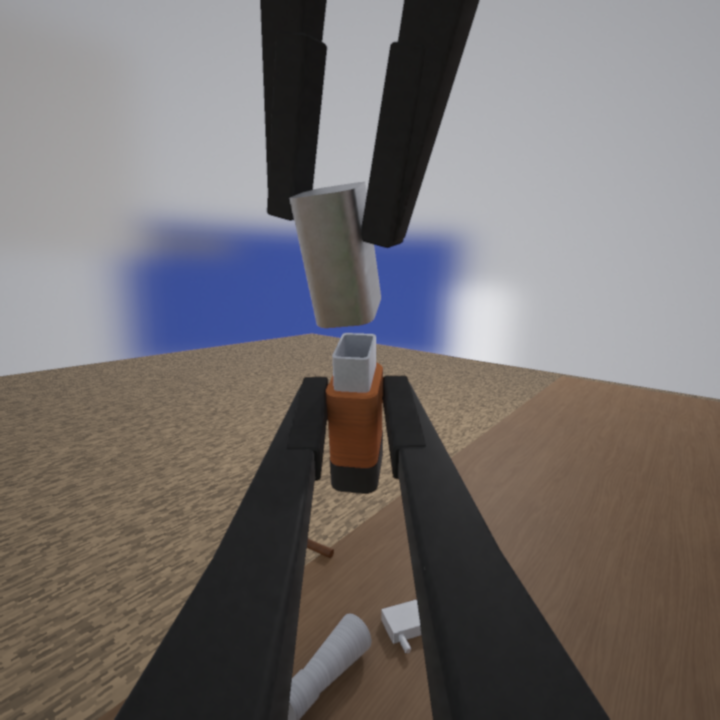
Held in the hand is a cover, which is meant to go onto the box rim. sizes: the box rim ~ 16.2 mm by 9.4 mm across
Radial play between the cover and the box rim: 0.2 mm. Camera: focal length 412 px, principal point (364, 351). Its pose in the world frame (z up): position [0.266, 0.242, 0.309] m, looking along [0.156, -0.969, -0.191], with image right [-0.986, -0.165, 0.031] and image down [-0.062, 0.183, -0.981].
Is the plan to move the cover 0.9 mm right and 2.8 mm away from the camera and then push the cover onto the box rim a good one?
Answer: Not yet. Tilt the cover's tail end 8° right, pivoting on its leading end. Then make that move, and push it straight on.
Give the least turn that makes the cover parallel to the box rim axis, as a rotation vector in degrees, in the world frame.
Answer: [2, -7, 2]
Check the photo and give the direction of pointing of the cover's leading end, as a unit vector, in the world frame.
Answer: [-0.13, -0.28, -0.95]
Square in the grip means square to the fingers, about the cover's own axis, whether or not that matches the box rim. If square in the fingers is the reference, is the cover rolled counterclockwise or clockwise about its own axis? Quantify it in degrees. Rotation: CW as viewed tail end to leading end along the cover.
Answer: Counterclockwise, 19°
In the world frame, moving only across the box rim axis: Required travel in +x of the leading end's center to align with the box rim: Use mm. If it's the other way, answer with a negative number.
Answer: -0.3
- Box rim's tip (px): (355, 345)
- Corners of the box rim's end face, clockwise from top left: (343, 332), (376, 334), (368, 359), (331, 358)
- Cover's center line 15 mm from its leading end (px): (340, 250)
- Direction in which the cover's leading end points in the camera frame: [0.15, 0.89, 0.43]
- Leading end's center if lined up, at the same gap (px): (354, 307)
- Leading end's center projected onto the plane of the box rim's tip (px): (351, 349)
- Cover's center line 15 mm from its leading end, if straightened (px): (349, 249)
